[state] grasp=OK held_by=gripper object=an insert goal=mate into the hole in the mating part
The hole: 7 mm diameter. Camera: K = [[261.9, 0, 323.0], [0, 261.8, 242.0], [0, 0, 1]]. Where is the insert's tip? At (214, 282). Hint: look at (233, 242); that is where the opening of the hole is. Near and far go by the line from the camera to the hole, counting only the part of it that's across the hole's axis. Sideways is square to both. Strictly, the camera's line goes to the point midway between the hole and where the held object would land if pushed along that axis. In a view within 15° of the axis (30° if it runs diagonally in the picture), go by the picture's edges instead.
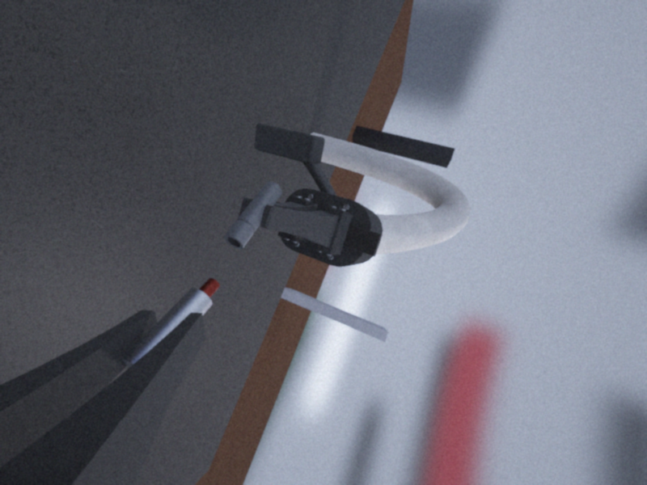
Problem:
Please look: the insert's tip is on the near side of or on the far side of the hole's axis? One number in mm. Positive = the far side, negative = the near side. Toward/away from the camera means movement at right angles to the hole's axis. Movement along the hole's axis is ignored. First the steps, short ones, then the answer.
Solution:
Tip at (214, 282), hole at (233, 242)
Gap along the axis ≈ 20.8 mm
Pushed straight in, it lands at (239, 248)
Its miss has a component of 2.2 px to the far side
Scale that way ≈ 0.8 px/mm
Offset = 2.2 / 0.8 = 2.8 mm
Answer: +2.8
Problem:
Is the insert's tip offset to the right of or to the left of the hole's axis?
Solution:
right
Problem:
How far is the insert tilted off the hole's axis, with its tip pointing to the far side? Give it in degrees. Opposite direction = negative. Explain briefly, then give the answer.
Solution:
If it were straight, the insert would be seen about 75° from end-on
It's seen about 64° from end-on
Its tail end leans 75 - 64 = 11° to the near side, so its tip points to the far side
Answer: +11
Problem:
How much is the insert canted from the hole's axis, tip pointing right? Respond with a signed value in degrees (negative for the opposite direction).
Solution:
+6
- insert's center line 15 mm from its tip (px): (191, 307)
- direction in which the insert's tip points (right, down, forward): [0.35, -0.60, 0.72]
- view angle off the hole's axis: 67 deg
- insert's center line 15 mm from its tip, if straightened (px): (193, 311)
